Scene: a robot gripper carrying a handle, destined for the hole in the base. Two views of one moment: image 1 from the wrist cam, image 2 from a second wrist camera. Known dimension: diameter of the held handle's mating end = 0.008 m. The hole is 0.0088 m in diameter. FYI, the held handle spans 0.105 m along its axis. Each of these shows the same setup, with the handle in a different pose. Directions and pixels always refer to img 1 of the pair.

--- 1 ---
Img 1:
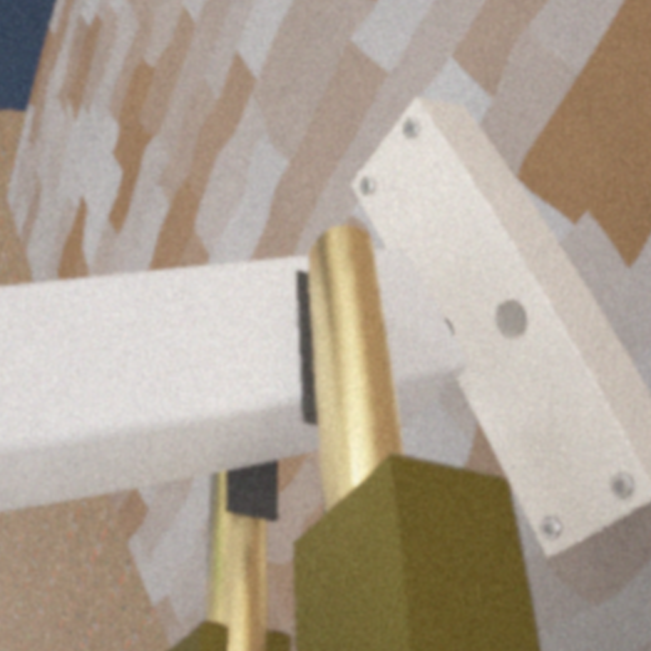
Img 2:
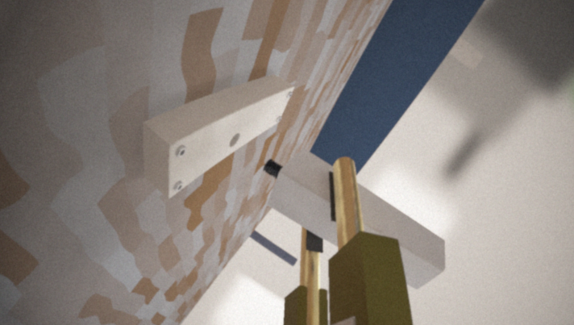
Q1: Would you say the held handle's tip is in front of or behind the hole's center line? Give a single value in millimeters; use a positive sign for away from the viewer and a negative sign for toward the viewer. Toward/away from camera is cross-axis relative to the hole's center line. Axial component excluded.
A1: -0.8

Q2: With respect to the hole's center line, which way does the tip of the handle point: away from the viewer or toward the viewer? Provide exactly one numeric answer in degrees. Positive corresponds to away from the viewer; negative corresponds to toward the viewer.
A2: -3

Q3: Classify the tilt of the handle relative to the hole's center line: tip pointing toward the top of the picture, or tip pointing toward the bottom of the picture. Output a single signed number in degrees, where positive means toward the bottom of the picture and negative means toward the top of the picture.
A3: -2

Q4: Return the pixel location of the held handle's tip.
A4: (441, 335)

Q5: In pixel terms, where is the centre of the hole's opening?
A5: (510, 319)

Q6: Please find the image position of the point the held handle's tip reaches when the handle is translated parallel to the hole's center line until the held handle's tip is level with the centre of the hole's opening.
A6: (514, 325)

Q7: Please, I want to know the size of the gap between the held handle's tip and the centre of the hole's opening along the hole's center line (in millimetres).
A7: 23.6 mm

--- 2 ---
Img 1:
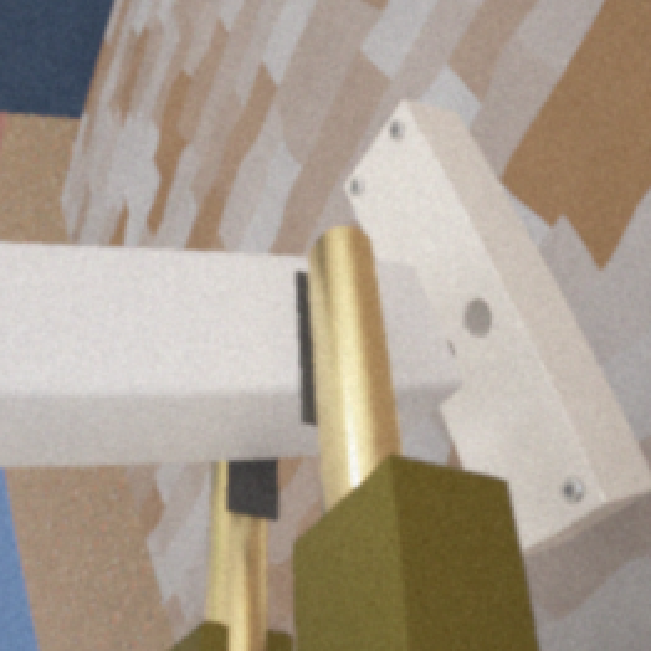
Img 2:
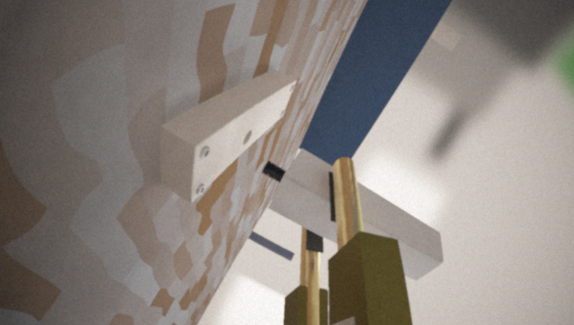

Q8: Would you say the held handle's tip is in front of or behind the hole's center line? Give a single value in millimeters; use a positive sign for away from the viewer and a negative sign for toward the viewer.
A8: -8.3

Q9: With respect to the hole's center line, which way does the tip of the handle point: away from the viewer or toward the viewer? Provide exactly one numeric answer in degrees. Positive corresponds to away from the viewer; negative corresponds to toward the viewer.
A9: 1

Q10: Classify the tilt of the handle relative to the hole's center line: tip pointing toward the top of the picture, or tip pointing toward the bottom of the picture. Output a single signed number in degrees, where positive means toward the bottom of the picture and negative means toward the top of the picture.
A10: 1

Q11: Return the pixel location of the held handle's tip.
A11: (442, 358)

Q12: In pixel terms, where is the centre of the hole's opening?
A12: (476, 318)

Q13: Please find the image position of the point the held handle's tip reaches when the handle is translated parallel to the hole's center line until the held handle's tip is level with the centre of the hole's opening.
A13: (505, 354)

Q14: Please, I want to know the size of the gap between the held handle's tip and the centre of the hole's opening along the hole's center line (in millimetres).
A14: 17.8 mm
